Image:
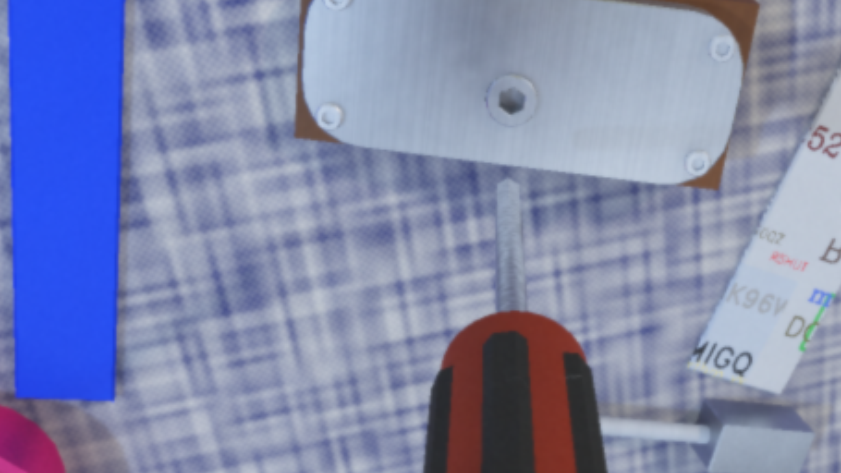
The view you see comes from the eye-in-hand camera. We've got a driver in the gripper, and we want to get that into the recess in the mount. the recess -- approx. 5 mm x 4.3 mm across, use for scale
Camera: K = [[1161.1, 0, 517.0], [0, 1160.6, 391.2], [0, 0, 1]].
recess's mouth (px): (511, 101)
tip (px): (507, 189)
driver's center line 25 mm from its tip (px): (509, 247)
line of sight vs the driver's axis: 20 degrees
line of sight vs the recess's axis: 14 degrees
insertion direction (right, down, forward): [-0.03, -0.47, 0.88]
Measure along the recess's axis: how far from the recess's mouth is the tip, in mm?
Can't tell exactly when looking along the axis: roughly 22 to 44 mm. A look from the side would help.
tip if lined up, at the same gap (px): (515, 140)
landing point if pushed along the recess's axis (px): (505, 147)
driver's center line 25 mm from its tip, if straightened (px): (511, 243)
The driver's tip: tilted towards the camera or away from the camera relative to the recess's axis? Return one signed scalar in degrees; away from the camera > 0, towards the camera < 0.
-1
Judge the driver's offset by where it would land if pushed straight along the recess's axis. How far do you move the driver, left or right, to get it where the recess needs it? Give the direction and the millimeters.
2 mm right
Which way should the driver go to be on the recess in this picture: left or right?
right
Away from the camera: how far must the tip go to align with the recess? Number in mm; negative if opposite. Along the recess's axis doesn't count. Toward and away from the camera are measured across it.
-8
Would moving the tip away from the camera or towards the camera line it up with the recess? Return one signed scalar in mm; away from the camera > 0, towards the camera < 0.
-8
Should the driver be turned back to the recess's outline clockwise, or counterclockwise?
clockwise
